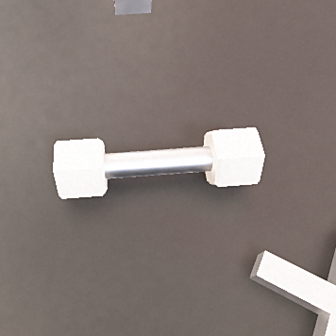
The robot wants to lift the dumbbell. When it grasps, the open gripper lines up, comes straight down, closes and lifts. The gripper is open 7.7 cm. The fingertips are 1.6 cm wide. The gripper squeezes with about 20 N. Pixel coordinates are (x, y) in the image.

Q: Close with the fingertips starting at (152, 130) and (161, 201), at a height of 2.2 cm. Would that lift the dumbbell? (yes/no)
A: yes
